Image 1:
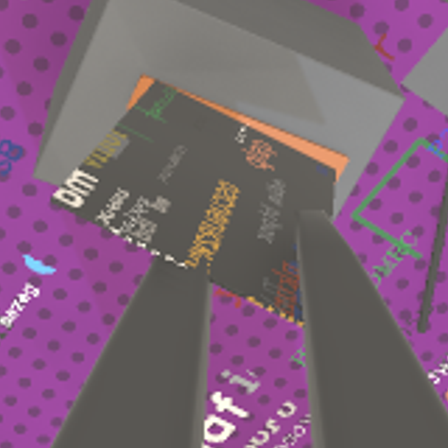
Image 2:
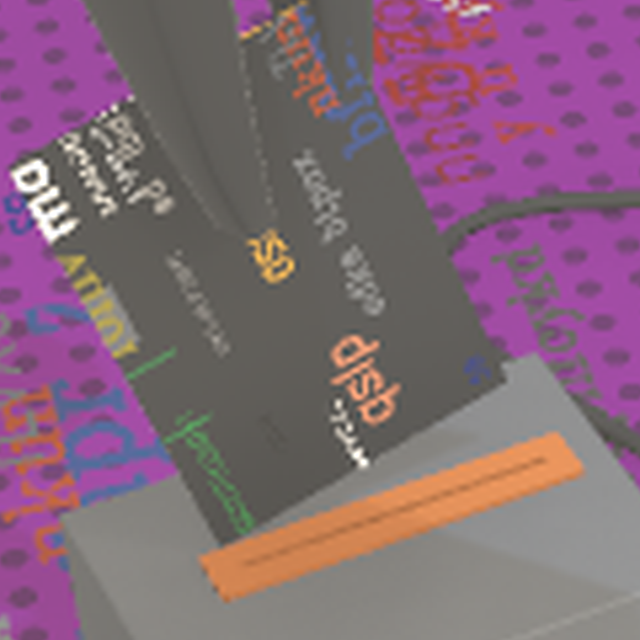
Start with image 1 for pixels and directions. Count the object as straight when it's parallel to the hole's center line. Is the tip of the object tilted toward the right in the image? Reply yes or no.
yes
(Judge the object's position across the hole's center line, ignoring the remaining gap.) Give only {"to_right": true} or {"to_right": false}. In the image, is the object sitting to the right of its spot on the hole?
{"to_right": true}
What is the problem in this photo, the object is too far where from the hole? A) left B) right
B
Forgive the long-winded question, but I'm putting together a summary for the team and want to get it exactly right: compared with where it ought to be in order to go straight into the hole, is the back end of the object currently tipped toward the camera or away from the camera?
Toward
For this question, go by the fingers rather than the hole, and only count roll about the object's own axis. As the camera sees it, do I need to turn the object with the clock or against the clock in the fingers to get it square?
against
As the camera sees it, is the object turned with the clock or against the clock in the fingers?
with
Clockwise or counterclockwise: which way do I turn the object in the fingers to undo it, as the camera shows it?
counterclockwise
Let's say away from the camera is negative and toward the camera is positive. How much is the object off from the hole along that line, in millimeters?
+5.8 mm
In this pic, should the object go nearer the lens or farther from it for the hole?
Farther
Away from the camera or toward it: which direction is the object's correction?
Away from the camera.
